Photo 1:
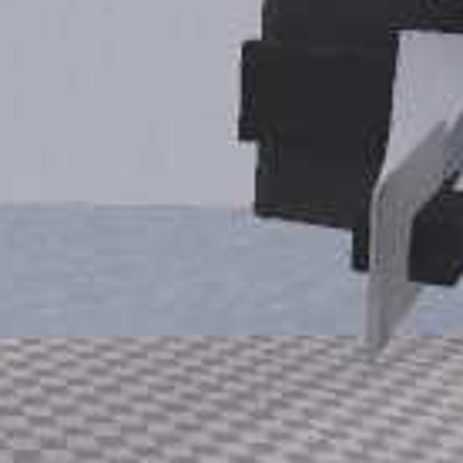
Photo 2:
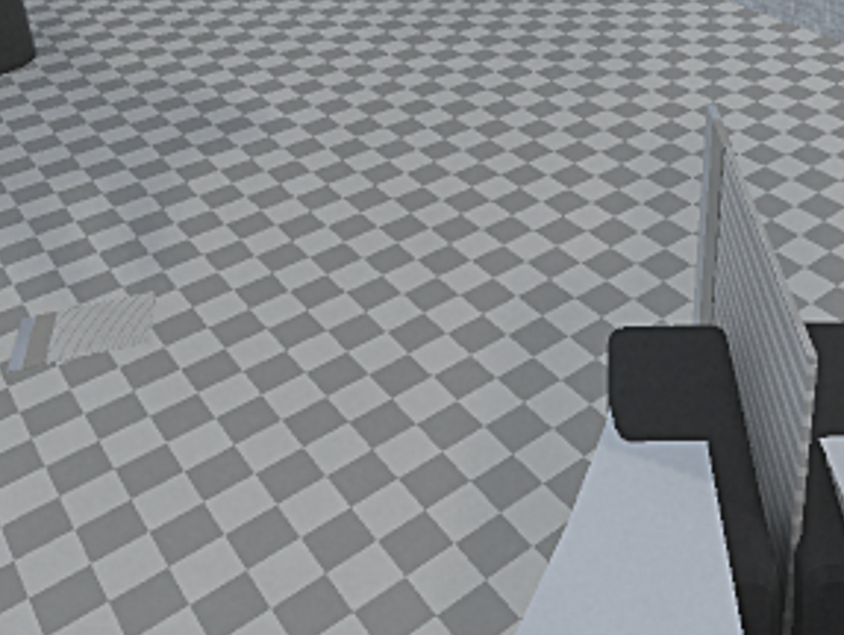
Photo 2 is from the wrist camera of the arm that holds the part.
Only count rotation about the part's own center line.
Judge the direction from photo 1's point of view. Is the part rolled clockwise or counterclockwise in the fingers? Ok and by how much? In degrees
Counterclockwise, 4 deg
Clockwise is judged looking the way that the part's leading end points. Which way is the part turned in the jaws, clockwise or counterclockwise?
Clockwise
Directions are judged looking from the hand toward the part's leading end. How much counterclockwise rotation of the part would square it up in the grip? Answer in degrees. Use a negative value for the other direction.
4
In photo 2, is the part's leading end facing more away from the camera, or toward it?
Away
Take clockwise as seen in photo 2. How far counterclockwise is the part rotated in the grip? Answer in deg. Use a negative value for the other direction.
-4
